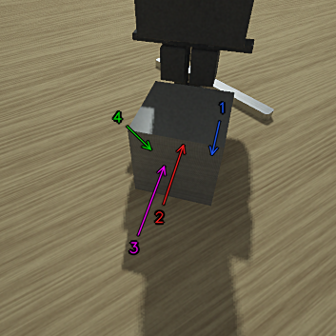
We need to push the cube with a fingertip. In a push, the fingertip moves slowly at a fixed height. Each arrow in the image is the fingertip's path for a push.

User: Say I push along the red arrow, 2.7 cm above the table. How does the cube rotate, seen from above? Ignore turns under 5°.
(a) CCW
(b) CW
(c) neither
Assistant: c
